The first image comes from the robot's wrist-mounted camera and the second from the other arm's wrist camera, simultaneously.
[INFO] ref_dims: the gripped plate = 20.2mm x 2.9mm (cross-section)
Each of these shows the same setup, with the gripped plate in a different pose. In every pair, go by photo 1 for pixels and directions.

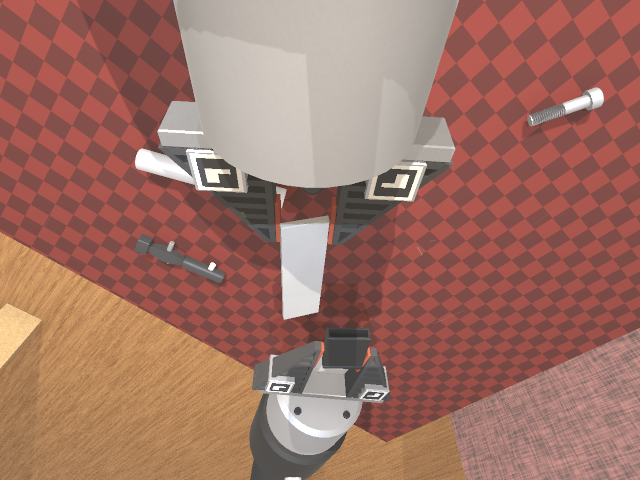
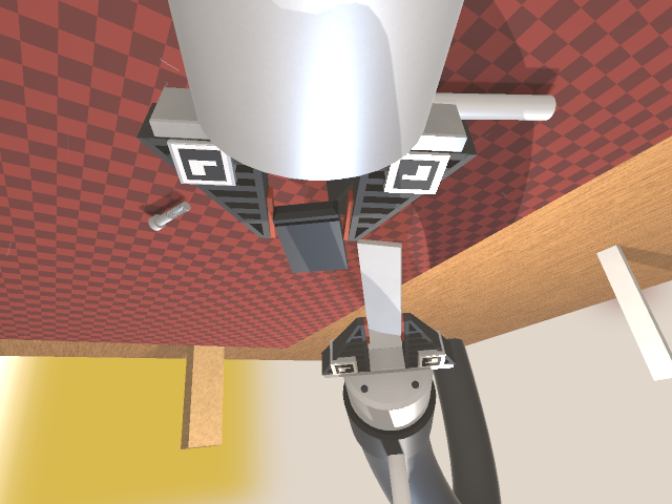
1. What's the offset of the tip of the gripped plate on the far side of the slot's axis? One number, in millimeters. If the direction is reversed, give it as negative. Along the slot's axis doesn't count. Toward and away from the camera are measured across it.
7

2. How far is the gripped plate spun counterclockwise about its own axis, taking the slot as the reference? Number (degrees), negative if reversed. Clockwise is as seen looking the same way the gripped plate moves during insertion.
15

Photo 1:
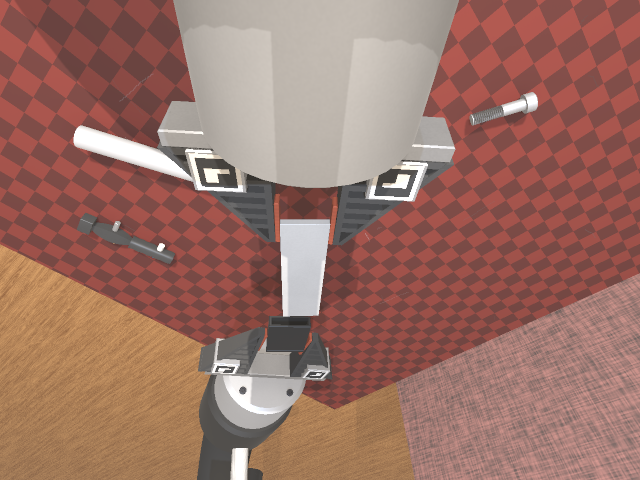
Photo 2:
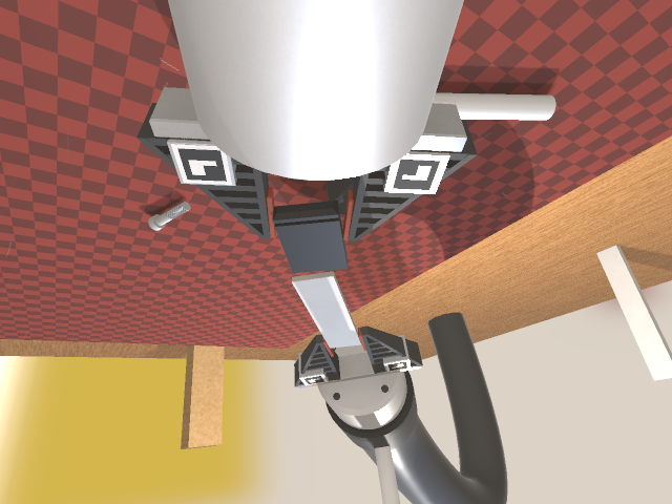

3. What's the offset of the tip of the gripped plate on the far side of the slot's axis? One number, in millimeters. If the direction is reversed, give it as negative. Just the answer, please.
1

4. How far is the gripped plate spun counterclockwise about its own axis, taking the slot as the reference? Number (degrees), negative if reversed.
-1

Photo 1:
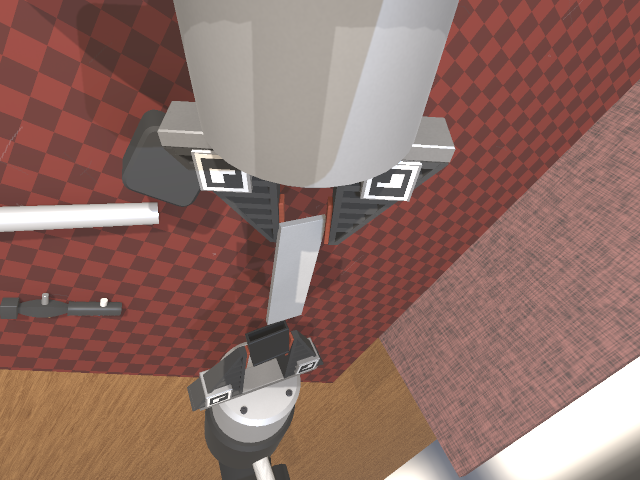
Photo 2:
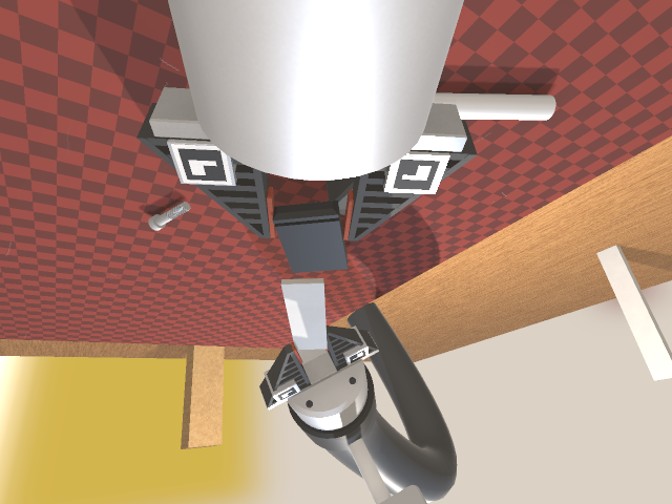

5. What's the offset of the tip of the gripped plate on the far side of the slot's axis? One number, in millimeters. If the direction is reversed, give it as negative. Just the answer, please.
2

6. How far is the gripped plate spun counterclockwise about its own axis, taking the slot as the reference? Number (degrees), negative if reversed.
-1

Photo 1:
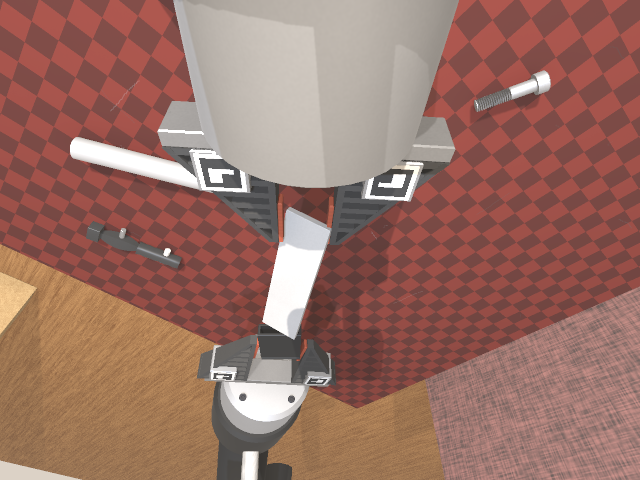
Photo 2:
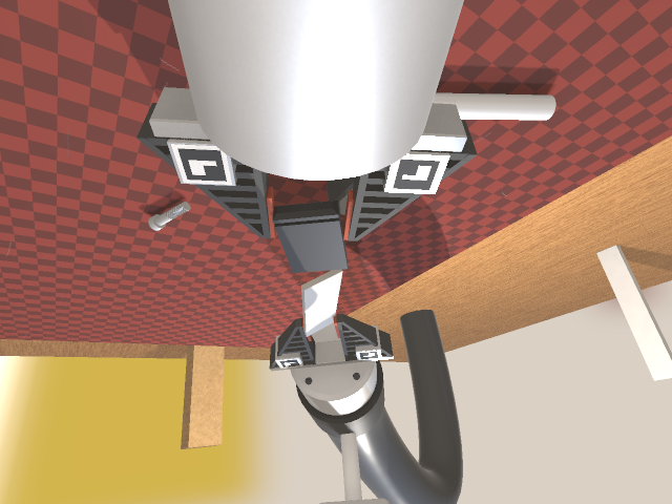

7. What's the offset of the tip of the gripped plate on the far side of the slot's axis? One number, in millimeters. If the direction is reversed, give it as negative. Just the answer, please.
-3

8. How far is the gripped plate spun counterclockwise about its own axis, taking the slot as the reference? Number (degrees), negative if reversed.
-29

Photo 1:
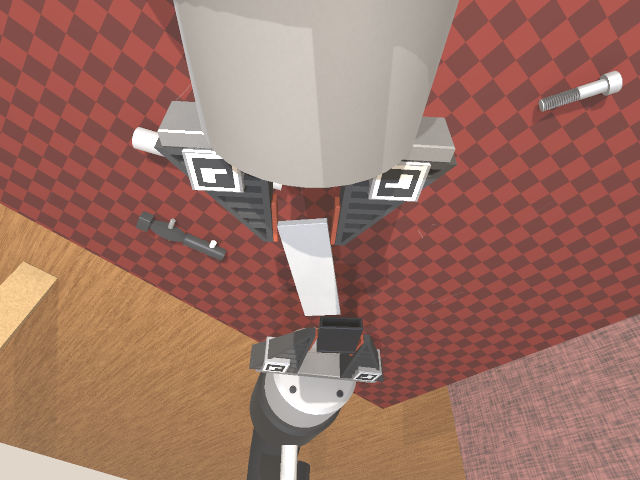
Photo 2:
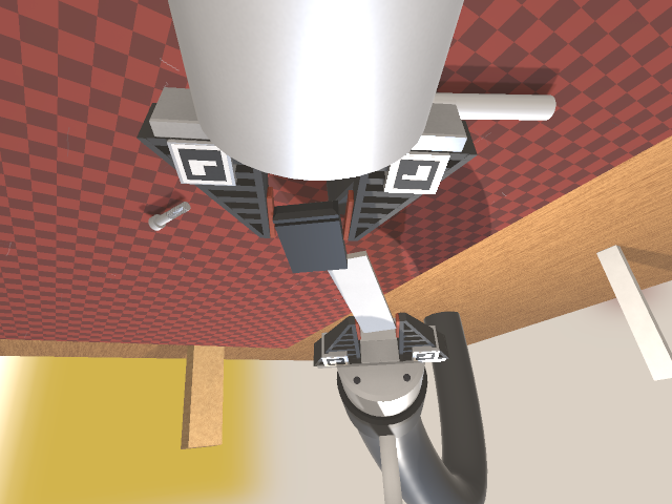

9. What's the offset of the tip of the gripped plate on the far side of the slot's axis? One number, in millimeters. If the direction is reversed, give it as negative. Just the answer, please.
2

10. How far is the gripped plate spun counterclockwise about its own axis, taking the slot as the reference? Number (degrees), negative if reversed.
0
